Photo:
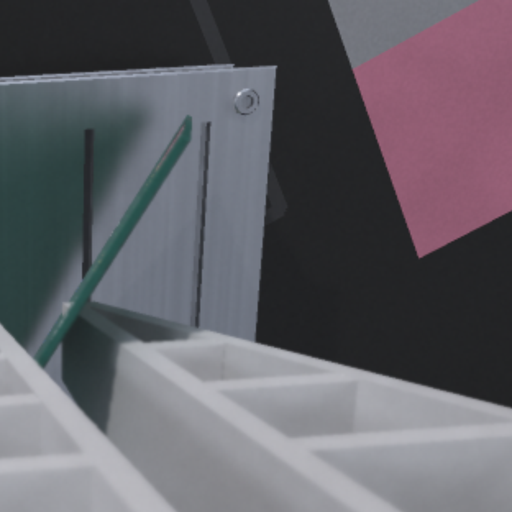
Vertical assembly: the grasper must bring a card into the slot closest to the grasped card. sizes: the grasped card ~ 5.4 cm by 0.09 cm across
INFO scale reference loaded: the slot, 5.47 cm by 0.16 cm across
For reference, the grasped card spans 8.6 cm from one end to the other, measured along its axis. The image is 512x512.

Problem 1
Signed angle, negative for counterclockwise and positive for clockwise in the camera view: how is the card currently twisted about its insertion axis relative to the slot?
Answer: 31°
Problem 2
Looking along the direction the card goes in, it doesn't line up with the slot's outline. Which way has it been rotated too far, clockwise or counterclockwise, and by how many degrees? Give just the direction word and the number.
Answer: clockwise 31
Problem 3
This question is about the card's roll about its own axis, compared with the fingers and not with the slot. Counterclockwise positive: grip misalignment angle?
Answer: -32°
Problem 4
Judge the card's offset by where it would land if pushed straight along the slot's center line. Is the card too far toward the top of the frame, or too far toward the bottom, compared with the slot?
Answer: Too far toward the top
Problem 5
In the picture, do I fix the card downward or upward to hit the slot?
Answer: Fix it downward in the picture.
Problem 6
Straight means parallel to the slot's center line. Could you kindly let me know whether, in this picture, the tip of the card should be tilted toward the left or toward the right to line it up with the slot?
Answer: The tip should be tilted toward the left.
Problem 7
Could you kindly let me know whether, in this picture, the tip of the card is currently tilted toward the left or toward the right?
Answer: The tip is tilted toward the right.
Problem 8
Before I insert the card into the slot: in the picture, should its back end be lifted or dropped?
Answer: Dropped
